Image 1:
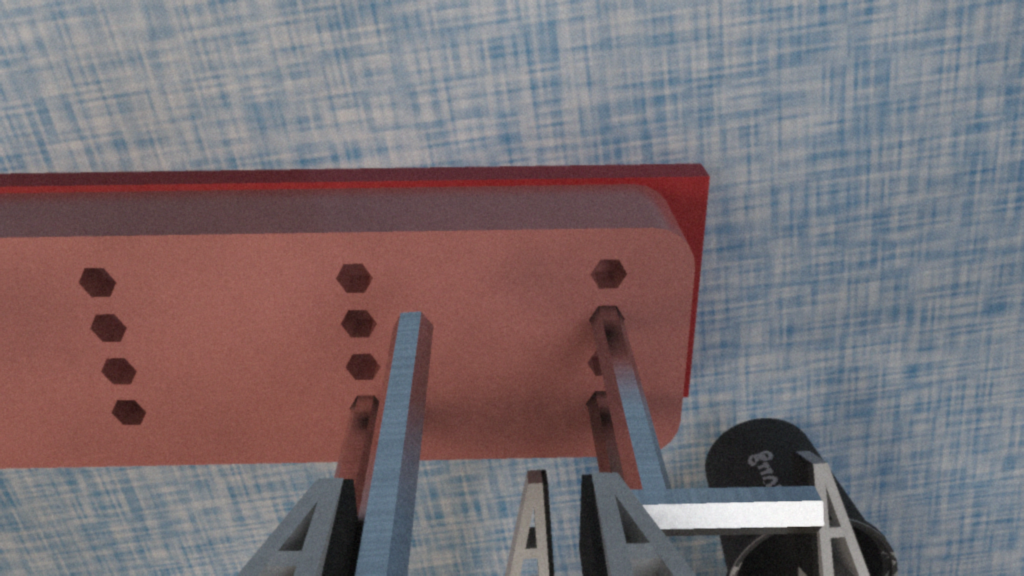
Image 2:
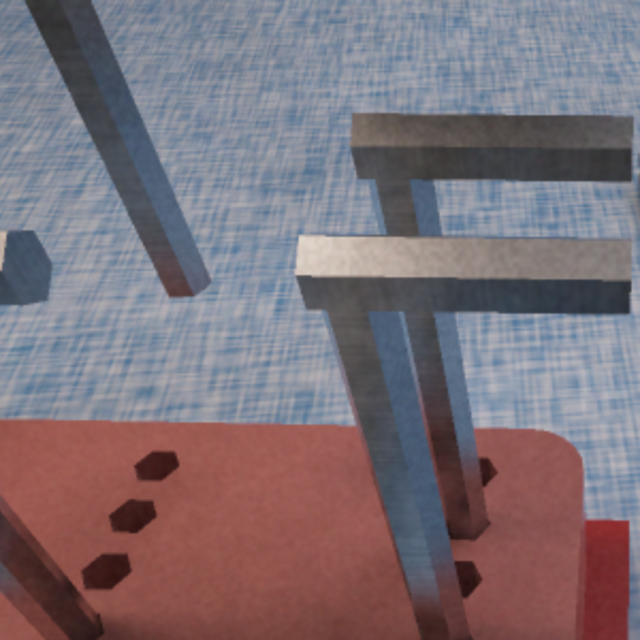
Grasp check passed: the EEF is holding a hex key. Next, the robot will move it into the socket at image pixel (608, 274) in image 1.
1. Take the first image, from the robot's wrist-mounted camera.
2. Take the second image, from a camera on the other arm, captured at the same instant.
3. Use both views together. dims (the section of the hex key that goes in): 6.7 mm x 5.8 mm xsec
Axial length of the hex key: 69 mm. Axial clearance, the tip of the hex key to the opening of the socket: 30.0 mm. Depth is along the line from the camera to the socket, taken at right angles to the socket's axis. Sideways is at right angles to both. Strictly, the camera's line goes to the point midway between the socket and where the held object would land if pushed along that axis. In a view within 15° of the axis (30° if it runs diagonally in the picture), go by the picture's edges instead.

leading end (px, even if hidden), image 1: [413, 326]
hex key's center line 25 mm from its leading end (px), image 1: [400, 419]
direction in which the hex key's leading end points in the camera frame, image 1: [-0.02, -0.47, 0.88]
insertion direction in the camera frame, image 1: [-0.02, -0.44, 0.90]
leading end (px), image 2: [188, 285]
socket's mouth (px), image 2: [474, 472]
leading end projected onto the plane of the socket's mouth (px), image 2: [256, 442]
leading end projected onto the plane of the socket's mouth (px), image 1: [425, 251]

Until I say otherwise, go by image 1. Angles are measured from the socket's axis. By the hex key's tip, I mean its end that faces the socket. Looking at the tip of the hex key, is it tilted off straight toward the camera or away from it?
Toward

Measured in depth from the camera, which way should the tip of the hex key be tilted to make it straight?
Away from the camera

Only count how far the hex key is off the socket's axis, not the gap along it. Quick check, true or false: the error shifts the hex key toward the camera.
True

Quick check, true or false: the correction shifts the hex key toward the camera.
False
